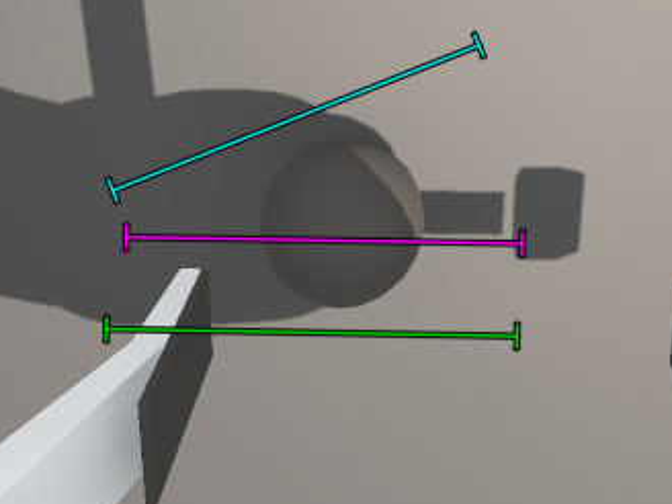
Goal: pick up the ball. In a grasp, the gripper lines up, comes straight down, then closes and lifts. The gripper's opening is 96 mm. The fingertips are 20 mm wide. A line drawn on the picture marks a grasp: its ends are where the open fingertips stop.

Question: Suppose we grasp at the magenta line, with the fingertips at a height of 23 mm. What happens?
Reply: It's held firmly, and lifts cleanly.
